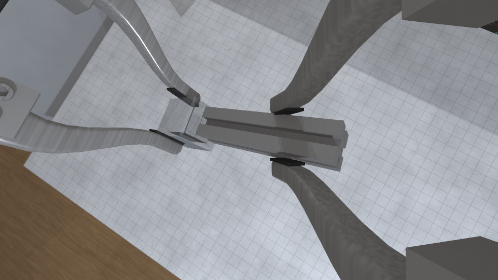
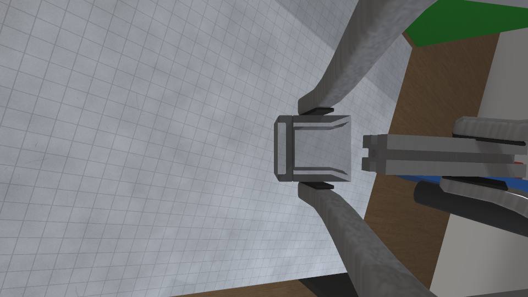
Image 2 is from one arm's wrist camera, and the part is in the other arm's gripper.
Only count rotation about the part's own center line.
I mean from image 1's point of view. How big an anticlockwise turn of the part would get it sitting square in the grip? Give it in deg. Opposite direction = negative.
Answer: 20
